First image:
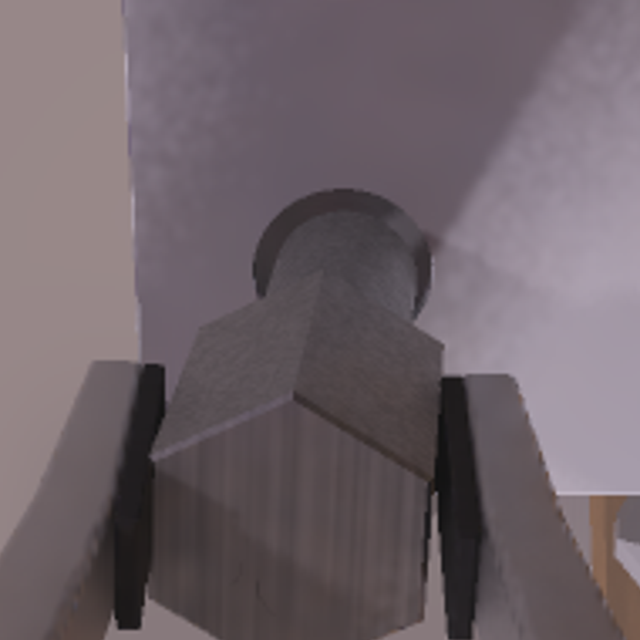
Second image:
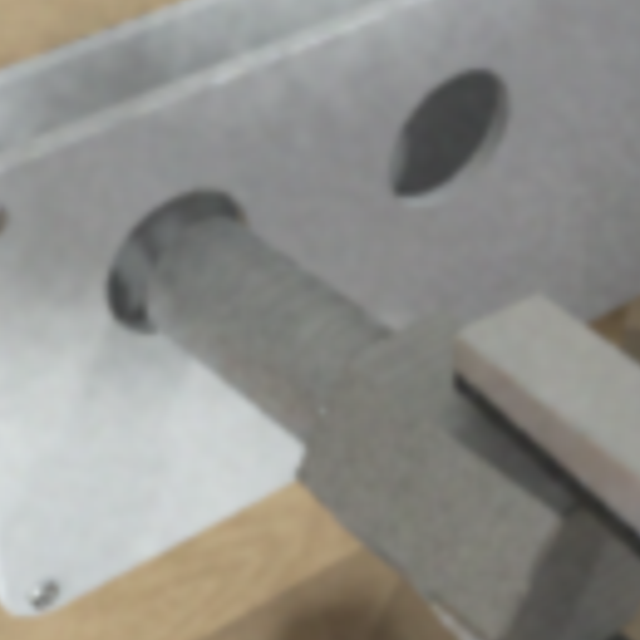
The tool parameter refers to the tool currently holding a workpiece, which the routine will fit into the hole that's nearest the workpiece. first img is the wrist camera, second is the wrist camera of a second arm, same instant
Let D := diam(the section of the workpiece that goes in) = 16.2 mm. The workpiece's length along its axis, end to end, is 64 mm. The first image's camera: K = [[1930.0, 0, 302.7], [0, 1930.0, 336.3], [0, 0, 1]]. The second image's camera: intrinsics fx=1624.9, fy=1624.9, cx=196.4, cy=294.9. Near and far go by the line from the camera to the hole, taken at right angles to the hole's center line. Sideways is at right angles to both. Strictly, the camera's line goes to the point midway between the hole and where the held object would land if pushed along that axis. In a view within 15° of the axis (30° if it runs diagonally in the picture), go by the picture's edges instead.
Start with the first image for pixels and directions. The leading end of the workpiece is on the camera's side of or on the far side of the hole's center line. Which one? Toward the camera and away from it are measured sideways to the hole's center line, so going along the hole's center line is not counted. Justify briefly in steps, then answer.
The first image: tip at (346, 273), hole at (342, 272)
The second image: tip at (192, 271), hole at (179, 263)
Let g be the gap along the axis, d the offset away from the first image's camera, and s the offset to the right in the first image
s ≈ 0.4 mm
In the first image it looks 0.1 mm out along the axis: 0.41 g + 0.91 d = 0.1
In the second image it looks 1.9 mm out along the axis: 0.76 g - 0.33 d + 0.55 s = 1.9
Solving: g = 1.9 mm, d = -0.7 mm
Final answer: Camera's side

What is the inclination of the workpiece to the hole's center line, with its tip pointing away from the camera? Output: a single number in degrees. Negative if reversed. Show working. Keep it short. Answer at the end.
Tip at (346, 273)
50 mm back along its center line: (304, 466)
If it were straight, that would be at (348, 497)
The difference has a component of 30.0 px towards the camera
At about 9.59 px/mm, that's 30.0 / 9.59 = 3.1 mm
Its rear end leans asin(3.1 / 50) = 4° that way, so its tip points away from the camera
Final answer: 4

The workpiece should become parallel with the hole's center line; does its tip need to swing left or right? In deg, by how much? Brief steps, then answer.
Tip at (346, 273)
50 mm back along its center line: (304, 466)
If it were straight, that would be at (348, 497)
The difference has a component of 43.9 px left
At about 11.06 px/mm, that's 43.9 / 11.06 = 4.0 mm
Its rear end leans asin(4.0 / 50) = 5° that way, so its tip points right
Final answer: Left, 5°
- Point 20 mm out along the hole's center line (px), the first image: (343, 349)
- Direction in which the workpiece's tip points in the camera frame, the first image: [0.10, -0.38, 0.92]
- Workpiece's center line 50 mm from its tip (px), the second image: (491, 493)
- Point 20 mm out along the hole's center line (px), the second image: (275, 356)
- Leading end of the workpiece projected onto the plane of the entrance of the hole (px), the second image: (184, 263)
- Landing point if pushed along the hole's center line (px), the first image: (346, 267)
